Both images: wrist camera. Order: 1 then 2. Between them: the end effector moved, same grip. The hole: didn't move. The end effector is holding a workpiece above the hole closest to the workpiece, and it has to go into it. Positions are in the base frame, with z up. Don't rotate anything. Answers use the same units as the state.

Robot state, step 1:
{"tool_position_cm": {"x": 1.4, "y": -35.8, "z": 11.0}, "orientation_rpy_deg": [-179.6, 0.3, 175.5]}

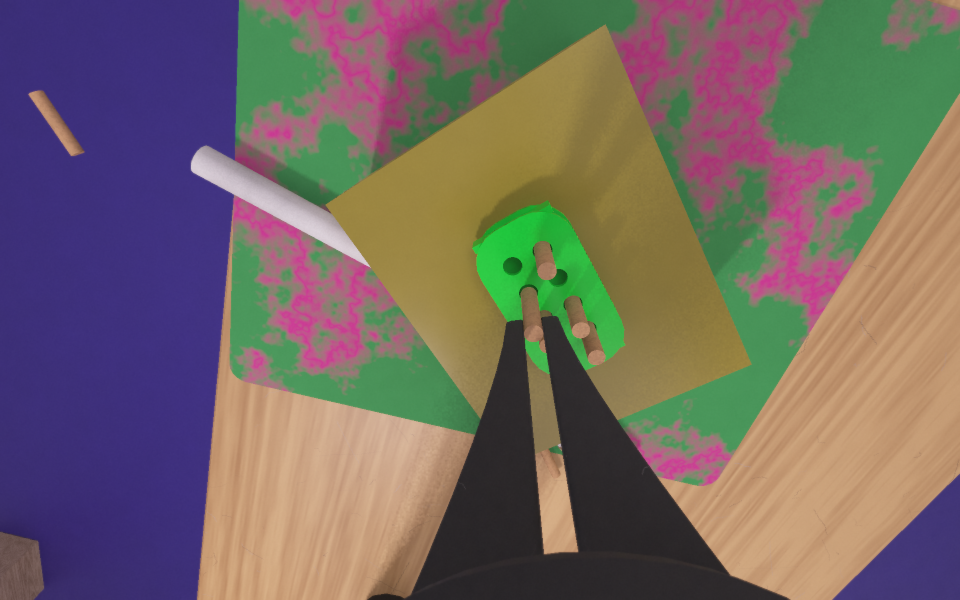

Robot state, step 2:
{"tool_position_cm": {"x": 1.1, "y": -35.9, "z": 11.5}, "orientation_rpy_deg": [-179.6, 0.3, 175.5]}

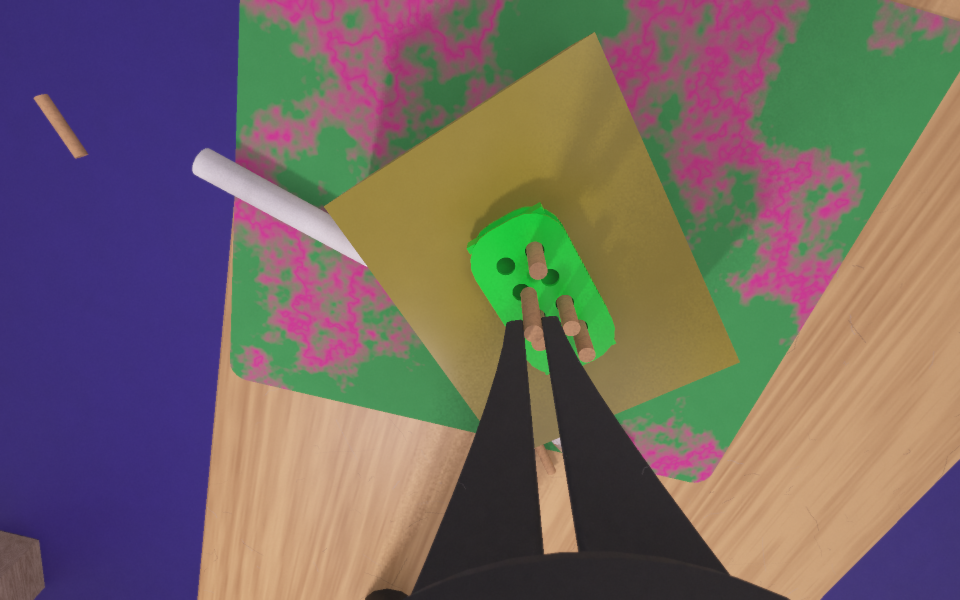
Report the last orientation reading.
[-179.6, 0.3, 175.5]
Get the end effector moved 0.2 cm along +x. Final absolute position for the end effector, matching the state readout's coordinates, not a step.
{"x": 1.3, "y": -35.9, "z": 11.5}
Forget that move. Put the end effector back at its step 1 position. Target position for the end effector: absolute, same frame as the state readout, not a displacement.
{"x": 1.4, "y": -35.8, "z": 11.0}
